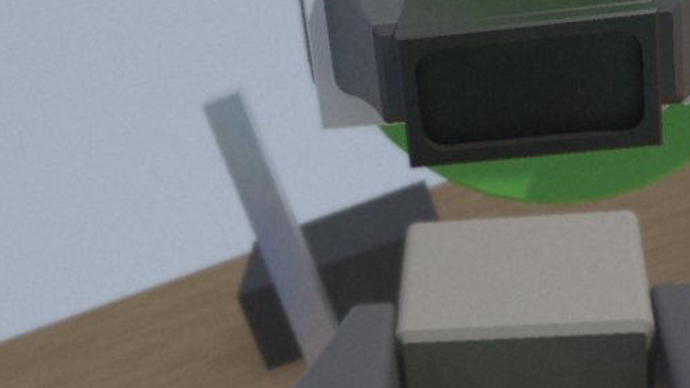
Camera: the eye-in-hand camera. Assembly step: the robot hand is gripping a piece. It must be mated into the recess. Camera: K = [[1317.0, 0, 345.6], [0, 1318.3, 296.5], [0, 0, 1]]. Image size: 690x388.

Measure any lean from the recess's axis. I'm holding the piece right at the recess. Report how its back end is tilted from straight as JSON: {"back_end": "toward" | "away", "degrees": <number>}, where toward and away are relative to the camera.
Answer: {"back_end": "away", "degrees": 11.0}
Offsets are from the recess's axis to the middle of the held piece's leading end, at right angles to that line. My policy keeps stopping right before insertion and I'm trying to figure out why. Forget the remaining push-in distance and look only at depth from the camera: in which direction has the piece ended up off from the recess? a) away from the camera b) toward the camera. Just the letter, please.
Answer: a
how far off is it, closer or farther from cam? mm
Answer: farther, 10.2 mm
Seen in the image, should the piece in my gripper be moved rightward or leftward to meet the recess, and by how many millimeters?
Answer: Rightward, 2.2 mm
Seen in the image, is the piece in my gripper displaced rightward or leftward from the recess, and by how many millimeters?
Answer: Leftward, 2.2 mm
